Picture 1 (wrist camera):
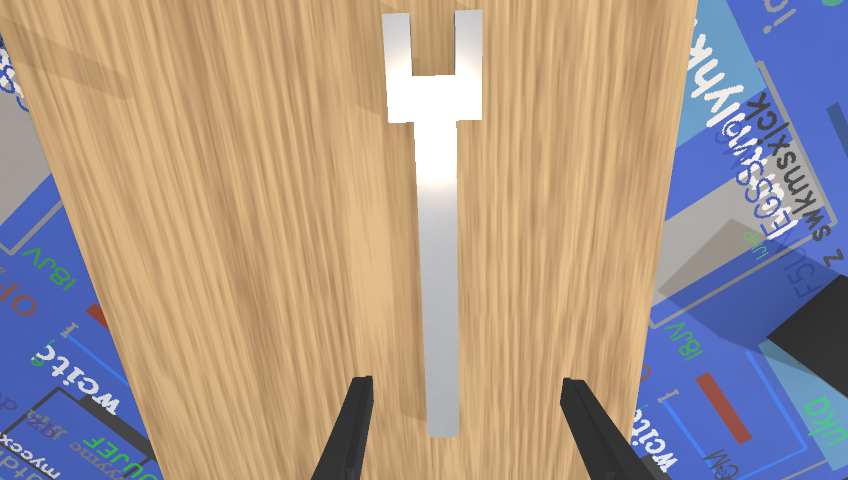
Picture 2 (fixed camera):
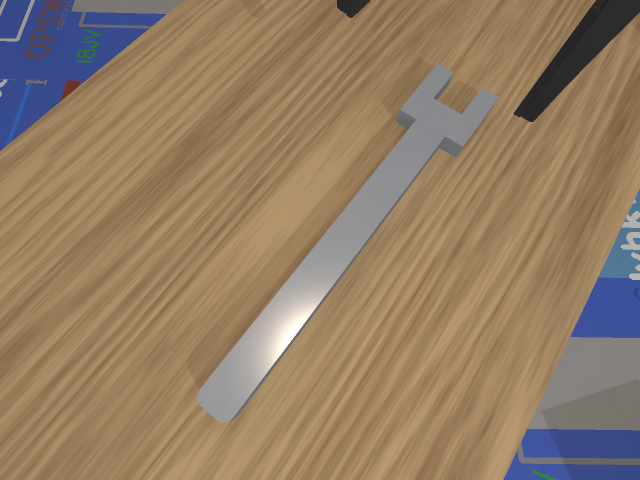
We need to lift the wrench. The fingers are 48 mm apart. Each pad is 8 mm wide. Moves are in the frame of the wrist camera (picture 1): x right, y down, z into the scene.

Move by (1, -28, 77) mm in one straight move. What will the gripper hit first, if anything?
Nothing

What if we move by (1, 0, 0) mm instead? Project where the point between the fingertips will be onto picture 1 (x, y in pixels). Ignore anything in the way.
(471, 389)

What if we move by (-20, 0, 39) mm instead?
(398, 348)

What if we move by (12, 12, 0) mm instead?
(515, 435)
